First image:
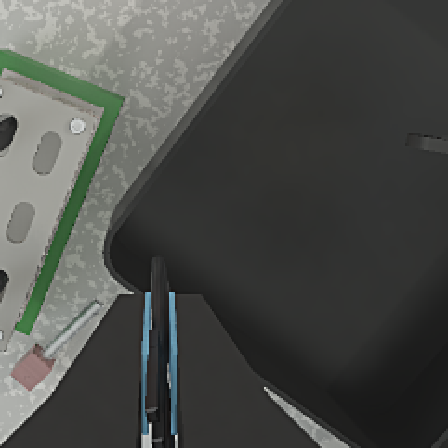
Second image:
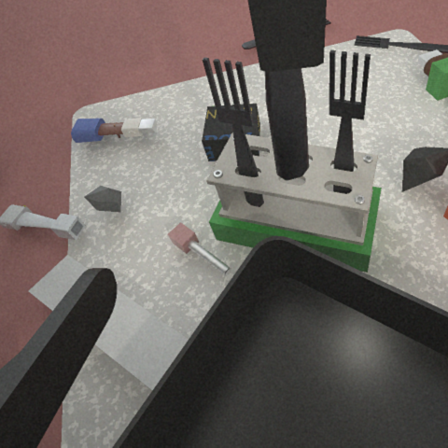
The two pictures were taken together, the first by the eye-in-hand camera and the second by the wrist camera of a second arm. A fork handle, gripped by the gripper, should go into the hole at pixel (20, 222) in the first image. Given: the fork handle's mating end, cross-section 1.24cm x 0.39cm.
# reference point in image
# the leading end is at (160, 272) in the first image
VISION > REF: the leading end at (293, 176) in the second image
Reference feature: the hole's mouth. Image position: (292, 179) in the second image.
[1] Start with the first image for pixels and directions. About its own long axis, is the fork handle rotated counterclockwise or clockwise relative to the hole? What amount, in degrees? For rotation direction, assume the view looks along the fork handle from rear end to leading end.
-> counterclockwise, 33°

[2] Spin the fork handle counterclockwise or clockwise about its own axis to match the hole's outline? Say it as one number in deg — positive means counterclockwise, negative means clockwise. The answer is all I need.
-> -33

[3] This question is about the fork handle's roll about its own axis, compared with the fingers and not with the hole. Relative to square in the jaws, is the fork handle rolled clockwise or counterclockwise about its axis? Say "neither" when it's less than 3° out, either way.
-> counterclockwise

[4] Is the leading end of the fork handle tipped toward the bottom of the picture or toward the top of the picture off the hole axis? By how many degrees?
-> 0°

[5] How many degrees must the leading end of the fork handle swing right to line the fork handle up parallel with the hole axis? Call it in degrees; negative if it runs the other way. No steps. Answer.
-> 0

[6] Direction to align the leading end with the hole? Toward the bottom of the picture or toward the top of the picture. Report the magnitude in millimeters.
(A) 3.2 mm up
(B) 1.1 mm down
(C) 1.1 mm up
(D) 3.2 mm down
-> C

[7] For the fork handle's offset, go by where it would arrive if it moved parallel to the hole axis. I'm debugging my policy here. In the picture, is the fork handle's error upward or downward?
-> Downward
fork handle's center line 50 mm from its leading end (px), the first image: (161, 330)
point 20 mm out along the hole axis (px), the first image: (10, 235)
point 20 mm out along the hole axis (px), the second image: (289, 156)
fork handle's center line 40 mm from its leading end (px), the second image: (285, 90)
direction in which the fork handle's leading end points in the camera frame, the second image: [0.03, 0.65, 0.76]
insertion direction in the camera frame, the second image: [0.03, 0.65, 0.76]
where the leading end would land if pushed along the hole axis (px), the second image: (301, 257)
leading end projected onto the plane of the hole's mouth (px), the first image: (160, 225)

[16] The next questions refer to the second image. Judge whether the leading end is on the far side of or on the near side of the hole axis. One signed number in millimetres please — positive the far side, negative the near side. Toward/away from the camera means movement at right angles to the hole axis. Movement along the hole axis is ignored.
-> -51.3
